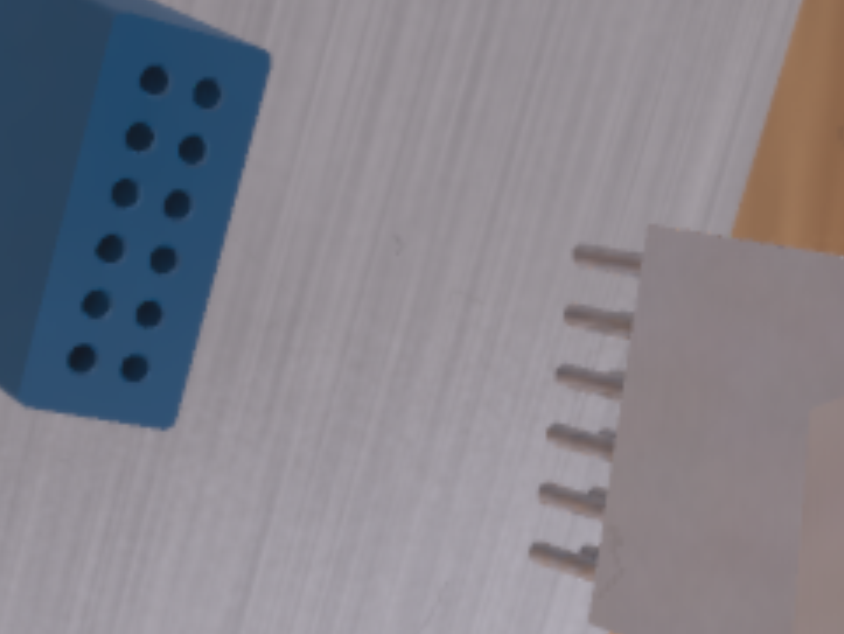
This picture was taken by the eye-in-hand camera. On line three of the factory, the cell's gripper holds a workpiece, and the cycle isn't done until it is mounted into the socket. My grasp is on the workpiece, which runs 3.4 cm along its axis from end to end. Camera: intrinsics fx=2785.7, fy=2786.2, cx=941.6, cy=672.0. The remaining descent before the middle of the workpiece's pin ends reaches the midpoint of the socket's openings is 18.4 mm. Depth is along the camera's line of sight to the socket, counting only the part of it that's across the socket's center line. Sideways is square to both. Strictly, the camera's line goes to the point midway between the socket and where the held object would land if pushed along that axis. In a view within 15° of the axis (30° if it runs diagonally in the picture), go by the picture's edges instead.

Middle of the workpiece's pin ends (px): (584, 407)
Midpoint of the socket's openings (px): (146, 227)
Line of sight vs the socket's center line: 28°
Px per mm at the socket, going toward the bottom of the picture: 22.7
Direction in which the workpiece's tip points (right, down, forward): [-0.65, -0.22, 0.73]
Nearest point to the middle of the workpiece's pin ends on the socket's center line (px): (344, 342)
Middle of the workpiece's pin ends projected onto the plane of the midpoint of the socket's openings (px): (375, 293)
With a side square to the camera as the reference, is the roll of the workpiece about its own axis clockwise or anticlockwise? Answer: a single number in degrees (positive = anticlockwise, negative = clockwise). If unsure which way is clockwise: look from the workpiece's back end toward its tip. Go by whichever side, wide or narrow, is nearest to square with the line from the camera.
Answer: 7
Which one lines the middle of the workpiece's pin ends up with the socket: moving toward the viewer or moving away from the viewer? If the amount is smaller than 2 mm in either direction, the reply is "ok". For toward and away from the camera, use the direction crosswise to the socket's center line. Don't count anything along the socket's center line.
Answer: Toward
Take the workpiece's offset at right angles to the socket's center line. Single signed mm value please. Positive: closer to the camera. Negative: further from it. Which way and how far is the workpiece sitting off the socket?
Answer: -11.8
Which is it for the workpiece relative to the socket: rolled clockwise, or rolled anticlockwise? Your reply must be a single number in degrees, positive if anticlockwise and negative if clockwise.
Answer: 4
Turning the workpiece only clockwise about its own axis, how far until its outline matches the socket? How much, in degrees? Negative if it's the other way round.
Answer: 4
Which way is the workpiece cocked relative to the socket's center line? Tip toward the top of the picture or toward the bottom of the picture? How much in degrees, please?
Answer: 8° down
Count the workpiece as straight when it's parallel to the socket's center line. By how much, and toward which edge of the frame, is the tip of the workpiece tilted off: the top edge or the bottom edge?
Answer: 8° toward the bottom edge
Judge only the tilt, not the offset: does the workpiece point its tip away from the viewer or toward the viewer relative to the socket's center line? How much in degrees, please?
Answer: 3° away
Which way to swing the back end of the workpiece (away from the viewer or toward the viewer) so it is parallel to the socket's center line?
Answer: Away
